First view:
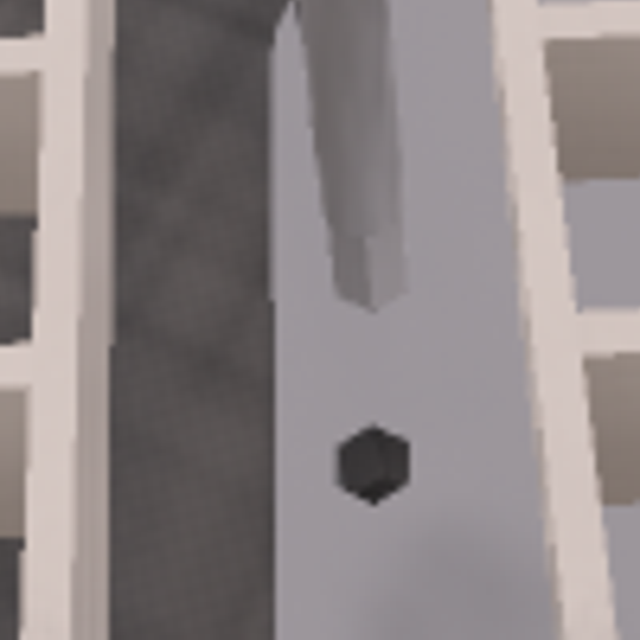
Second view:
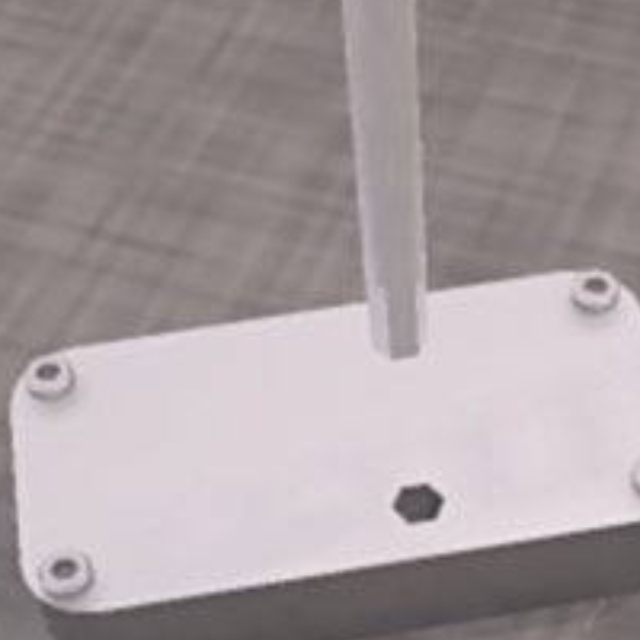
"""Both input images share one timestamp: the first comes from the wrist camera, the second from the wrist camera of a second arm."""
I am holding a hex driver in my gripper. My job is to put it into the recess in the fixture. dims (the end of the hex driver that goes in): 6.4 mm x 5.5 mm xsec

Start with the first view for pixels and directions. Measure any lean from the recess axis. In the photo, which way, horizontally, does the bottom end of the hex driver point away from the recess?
Left
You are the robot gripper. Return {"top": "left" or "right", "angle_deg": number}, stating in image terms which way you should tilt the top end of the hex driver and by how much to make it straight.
{"top": "left", "angle_deg": 4}
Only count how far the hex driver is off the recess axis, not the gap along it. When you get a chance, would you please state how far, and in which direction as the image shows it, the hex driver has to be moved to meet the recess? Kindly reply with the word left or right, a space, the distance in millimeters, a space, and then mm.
left 3 mm
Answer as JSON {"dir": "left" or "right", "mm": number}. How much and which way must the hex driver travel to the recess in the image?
{"dir": "left", "mm": 3}
